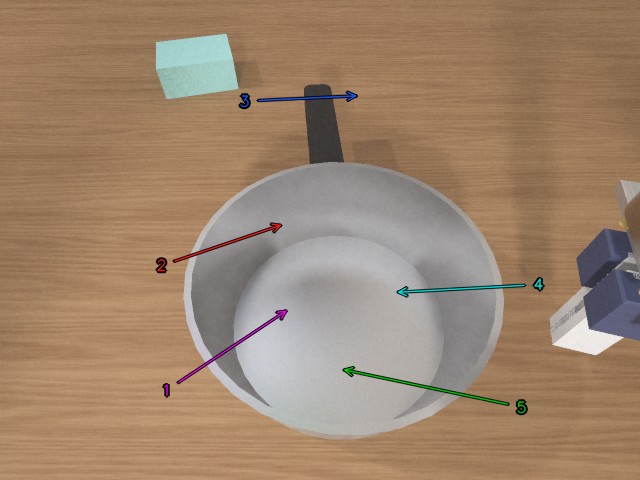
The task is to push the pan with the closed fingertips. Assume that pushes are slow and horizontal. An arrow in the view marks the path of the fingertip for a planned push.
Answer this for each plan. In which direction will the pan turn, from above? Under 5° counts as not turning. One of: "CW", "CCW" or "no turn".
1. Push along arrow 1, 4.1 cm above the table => no turn
